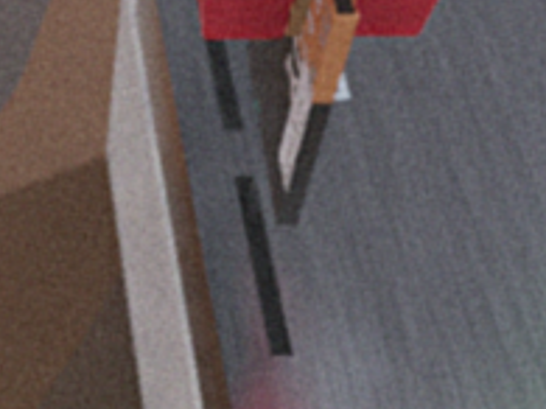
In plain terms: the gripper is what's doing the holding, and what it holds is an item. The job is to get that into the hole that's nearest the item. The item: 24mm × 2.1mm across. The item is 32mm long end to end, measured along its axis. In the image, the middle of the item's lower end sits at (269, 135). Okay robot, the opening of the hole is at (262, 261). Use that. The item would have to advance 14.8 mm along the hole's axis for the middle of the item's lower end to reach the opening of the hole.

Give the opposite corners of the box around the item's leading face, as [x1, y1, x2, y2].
[245, 51, 296, 227]
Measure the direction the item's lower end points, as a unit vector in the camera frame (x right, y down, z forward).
[0.00, 0.60, 0.80]
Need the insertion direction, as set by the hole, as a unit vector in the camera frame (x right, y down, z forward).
[0.00, 0.60, 0.80]
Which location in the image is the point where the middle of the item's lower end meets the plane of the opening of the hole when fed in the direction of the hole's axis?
(250, 212)
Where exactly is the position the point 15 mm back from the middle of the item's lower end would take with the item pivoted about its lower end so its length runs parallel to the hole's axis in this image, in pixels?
(292, 43)
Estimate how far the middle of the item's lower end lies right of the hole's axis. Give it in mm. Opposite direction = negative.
-2.7
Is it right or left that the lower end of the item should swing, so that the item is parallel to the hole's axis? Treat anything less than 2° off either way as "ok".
ok
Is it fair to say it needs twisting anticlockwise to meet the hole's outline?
Yes
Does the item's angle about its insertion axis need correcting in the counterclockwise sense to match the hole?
Yes.
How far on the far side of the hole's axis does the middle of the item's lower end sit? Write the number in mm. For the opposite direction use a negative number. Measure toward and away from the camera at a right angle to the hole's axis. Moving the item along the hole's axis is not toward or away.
6.3
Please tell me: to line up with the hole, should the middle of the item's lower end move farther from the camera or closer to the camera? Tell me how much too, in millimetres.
closer, 6.3 mm
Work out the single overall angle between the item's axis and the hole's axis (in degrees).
0°
